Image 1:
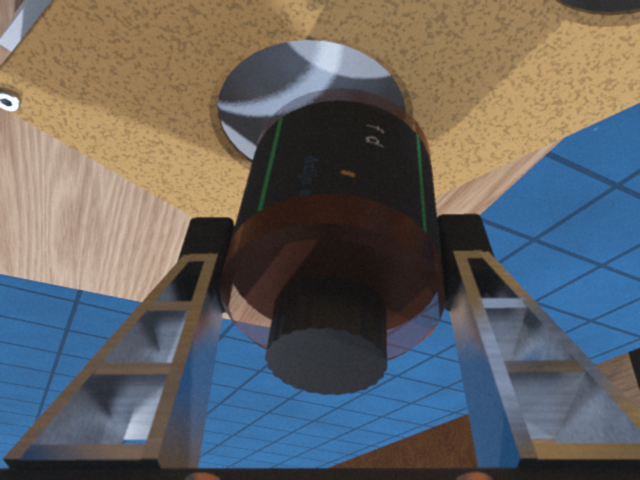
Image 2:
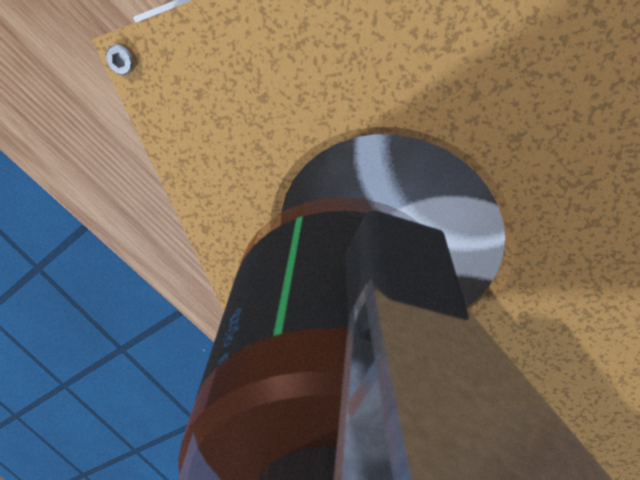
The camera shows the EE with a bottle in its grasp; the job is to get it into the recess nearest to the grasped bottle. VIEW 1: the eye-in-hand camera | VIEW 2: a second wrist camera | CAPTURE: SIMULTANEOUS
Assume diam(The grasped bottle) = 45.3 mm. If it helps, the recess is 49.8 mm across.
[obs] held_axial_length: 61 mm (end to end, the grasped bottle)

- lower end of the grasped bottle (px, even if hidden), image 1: (342, 161)
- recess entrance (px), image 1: (311, 123)
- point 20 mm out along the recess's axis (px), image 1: (307, 181)
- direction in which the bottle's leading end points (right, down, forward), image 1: [0.08, -0.71, 0.70]
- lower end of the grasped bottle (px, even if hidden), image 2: (344, 286)
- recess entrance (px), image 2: (386, 244)
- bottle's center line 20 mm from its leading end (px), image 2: (341, 351)
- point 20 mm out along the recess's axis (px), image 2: (370, 297)
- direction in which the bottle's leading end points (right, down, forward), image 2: [0.06, -0.53, 0.85]
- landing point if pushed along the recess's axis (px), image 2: (352, 263)
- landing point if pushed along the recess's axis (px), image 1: (343, 136)
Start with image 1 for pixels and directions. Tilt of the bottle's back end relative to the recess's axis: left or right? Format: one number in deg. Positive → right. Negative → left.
-2.9
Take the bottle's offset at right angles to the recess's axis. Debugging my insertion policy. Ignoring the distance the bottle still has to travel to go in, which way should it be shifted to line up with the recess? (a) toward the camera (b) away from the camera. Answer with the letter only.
a
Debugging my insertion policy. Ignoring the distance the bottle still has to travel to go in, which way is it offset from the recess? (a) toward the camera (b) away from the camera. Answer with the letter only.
b
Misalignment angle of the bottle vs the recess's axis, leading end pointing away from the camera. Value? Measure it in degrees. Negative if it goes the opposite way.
10.4
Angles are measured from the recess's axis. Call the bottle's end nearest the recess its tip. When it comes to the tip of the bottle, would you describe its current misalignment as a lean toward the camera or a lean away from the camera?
Away
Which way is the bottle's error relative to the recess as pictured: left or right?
Right
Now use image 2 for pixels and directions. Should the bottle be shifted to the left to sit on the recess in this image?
No
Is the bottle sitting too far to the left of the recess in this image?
Yes
